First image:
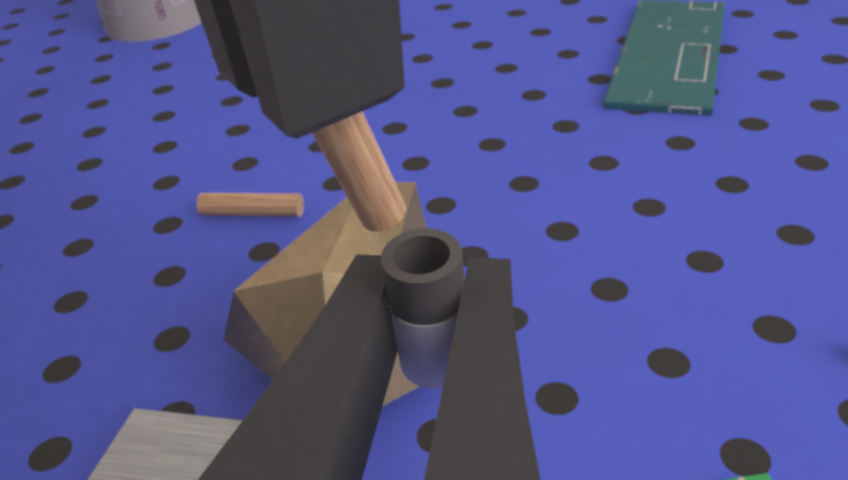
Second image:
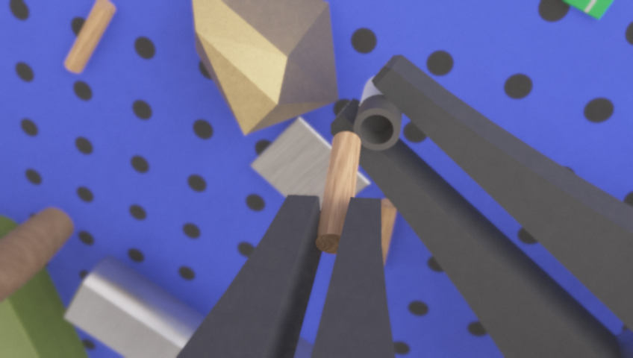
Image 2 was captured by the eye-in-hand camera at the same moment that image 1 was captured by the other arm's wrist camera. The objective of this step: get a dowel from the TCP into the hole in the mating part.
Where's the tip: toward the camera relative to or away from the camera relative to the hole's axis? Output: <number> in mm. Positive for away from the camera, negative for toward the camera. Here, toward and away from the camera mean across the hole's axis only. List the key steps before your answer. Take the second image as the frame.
The second image: tip at (346, 142), hole at (376, 129)
The first image: tip at (383, 213), hole at (421, 254)
Let g be the gap along the axis, d the offset away from the second image's camera, and s the offset to the right in the second image
s ≈ -7.0 mm
In the second image it looks 4.7 mm out along the axis: 0.46 g + 0.89 d + 0.05 s = 4.7
In the first image it looks 7.2 mm out along the axis: 0.75 g - 0.16 d - 0.65 s = 7.2
Solving: g = 4.3 mm, d = 3.5 mm
Answer: +3.5

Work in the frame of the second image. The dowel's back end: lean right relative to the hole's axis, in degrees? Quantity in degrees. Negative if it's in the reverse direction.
+5

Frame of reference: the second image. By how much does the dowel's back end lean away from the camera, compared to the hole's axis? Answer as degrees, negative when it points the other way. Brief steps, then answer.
If it were straight, the dowel would be seen about 29° from end-on
It's seen about 43° from end-on
Its back end leans 43 - 29 = 14° away from the camera, so its tip points toward the camera
Answer: +14
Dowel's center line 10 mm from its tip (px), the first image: (361, 169)
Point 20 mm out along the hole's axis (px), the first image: (406, 146)
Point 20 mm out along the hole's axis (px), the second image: (369, 167)
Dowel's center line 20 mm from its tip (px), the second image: (338, 197)
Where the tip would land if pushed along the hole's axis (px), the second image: (348, 134)
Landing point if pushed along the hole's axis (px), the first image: (386, 234)

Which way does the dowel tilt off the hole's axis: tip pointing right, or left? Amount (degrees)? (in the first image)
Right, 12°

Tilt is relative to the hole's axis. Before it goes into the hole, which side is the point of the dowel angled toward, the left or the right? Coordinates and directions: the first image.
It's angled toward the right.
